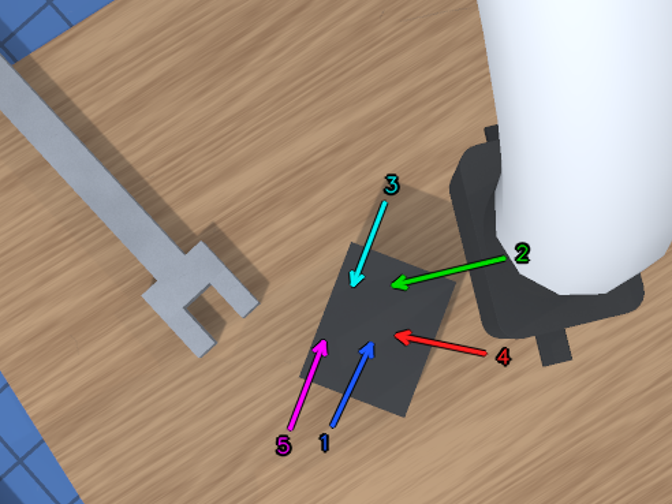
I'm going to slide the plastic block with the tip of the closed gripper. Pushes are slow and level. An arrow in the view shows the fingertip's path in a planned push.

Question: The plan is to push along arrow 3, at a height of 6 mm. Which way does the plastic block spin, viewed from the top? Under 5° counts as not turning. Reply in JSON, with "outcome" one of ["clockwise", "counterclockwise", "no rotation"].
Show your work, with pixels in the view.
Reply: The push goes from (384, 202) to (353, 284).
In the view, it goes mostly down.
The center of mass is at (377, 329).
The push's line passes left of the center of mass.
Pushing down, left of the center of mass, turns it counterclockwise.
Answer: {"outcome": "counterclockwise"}
